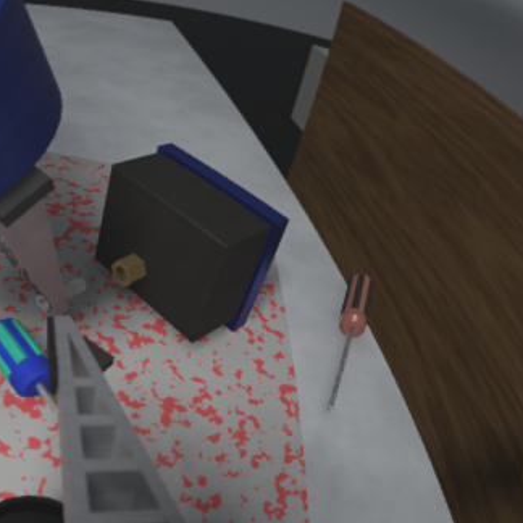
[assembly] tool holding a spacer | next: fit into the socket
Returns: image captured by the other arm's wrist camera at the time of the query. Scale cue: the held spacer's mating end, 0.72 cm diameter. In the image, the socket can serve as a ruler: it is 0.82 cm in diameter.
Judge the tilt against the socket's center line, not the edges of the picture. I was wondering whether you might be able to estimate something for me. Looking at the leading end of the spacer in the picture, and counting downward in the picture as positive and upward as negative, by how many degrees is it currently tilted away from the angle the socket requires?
-3°

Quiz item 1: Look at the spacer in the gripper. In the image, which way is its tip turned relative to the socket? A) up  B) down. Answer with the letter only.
A

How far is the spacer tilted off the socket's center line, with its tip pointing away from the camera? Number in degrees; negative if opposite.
-1

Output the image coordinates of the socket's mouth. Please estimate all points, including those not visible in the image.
(121,273)

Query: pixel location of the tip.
(82,283)

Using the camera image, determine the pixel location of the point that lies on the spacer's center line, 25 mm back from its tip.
(45,302)

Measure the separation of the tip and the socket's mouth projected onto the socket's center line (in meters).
0.0248 m

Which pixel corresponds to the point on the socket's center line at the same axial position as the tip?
(86,288)

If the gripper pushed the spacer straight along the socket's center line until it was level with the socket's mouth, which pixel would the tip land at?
(116,269)

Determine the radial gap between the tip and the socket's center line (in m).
0.0041 m
